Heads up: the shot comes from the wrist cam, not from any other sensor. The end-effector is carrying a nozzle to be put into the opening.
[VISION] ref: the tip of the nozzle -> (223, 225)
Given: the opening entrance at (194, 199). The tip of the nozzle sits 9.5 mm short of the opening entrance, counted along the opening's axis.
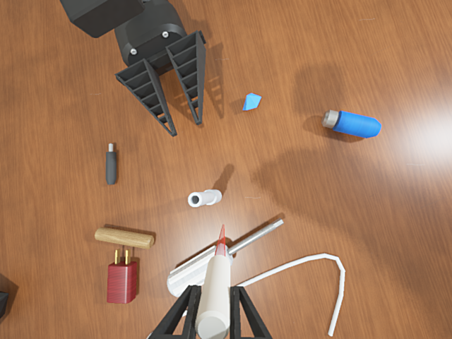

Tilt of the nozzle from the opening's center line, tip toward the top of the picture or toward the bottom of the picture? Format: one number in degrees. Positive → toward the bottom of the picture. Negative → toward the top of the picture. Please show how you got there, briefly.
Tip at (223, 225)
50 mm back along its center line: (219, 263)
If it were straight, that would be at (208, 242)
The difference has a component of 21.1 px toward the bottom of the picture
At about 2.24 px/mm, that's 21.1 / 2.24 = 9.4 mm
Its back end leans asin(9.4 / 50) = 11° that way, so its tip points toward the top of the picture
Answer: -11

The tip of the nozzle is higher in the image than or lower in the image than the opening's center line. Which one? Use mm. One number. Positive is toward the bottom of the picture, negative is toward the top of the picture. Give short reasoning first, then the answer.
Tip at (223, 225), opening at (194, 199)
Gap along the axis ≈ 9.5 mm
Pushed straight in, it lands at (225, 223)
Its miss has a component of 22.9 px toward the bottom of the picture
Scale that way ≈ 1.37 px/mm
Offset = 22.9 / 1.37 = 16.7 mm
Answer: +16.7

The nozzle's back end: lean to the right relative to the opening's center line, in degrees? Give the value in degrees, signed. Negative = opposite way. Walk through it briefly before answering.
Tip at (223, 225)
50 mm back along its center line: (219, 263)
If it were straight, that would be at (208, 242)
The difference has a component of 10.8 px to the right
At about 2.12 px/mm, that's 10.8 / 2.12 = 5.1 mm
Its back end leans asin(5.1 / 50) = 6° that way, so its tip points to the left
Answer: +6

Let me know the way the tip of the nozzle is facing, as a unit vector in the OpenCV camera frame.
[0.03, -0.07, 1.00]

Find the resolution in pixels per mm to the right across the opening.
1.3
